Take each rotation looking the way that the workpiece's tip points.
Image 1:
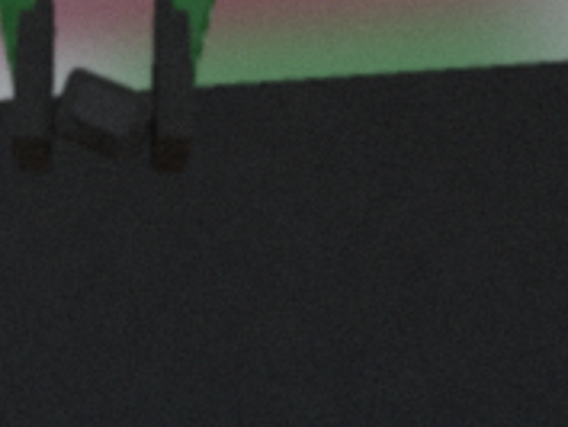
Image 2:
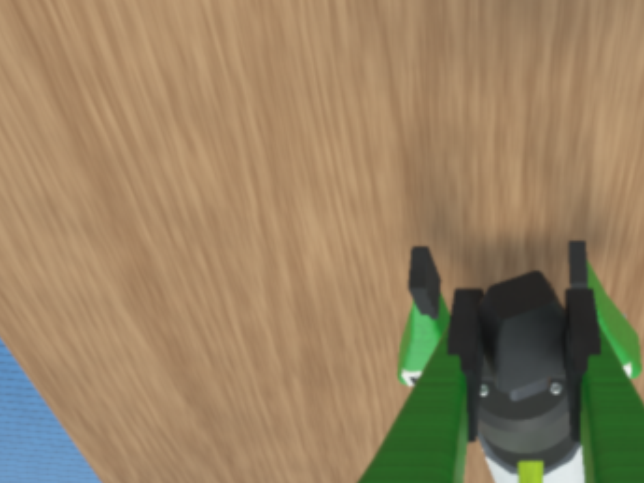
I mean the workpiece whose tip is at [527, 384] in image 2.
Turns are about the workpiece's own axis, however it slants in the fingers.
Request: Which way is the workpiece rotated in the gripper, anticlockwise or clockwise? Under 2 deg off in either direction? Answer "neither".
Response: Anticlockwise

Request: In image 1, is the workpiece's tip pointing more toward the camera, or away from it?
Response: Toward

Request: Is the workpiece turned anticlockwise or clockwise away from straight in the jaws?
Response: Anticlockwise
